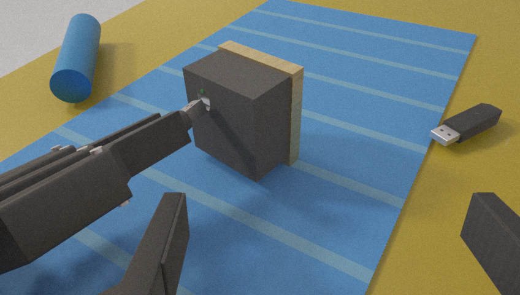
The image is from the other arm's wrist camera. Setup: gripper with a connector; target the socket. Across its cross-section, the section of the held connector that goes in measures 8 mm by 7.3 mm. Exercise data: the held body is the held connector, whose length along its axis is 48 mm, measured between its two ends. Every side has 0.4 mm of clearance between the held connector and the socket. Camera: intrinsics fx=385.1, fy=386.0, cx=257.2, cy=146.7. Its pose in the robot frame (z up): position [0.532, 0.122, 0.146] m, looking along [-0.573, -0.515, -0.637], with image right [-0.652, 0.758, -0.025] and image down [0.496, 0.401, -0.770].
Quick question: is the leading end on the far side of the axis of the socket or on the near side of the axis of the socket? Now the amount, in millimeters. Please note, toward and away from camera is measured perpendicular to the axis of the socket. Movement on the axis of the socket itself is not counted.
0.5 mm to the near side

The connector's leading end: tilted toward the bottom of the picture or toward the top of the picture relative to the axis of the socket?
Up

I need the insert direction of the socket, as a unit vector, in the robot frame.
[-1.00, 0.00, 0.00]

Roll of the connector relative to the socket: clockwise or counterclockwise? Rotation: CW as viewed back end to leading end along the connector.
Counterclockwise
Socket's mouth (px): [204, 102]
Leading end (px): [200, 106]
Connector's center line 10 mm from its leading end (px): [187, 116]
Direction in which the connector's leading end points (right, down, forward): [0.60, -0.58, 0.55]
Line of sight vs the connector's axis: 59 deg
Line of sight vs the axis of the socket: 58 deg
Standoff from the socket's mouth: 3.1 mm
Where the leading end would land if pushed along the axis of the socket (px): [205, 103]
